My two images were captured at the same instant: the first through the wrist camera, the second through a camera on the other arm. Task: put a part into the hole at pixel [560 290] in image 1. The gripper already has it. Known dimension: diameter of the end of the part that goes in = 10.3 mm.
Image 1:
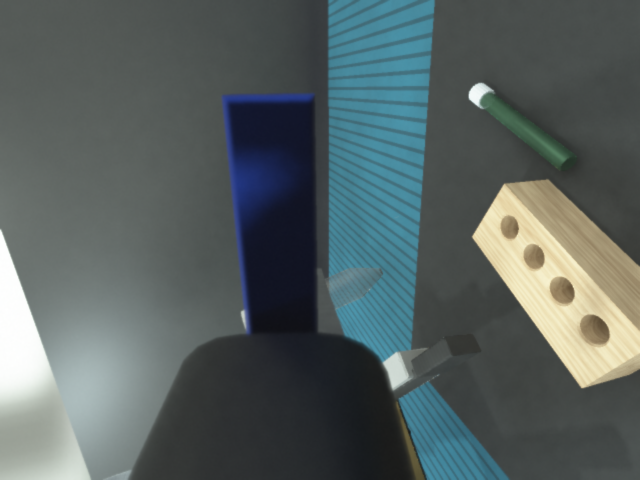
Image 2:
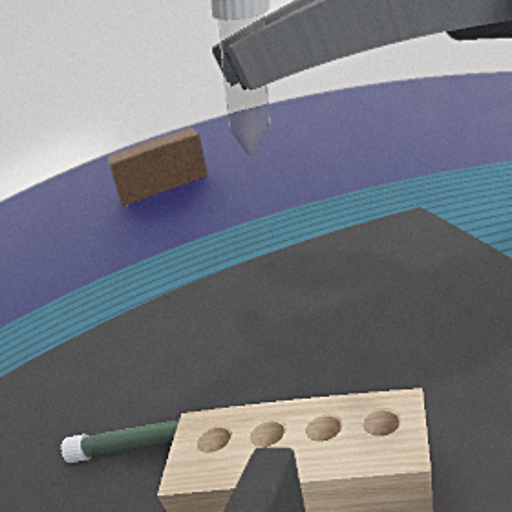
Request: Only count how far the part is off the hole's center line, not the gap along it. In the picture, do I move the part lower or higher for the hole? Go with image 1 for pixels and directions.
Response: Move it lower in the picture.
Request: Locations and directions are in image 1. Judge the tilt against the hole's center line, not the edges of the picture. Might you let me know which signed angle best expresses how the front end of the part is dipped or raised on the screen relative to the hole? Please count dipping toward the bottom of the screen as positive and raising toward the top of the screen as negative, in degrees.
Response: -14°
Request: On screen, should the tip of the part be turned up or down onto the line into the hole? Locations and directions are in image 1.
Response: down
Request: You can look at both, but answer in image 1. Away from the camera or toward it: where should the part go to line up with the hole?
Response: Away from it
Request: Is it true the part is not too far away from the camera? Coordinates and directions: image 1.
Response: Yes
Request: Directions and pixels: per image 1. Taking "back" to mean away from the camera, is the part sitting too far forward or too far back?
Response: too far forward
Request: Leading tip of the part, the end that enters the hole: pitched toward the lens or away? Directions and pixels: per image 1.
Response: Toward the lens
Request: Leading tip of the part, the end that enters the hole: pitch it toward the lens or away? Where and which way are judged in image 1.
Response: Away
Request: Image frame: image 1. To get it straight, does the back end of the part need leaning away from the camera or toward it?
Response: Toward the camera
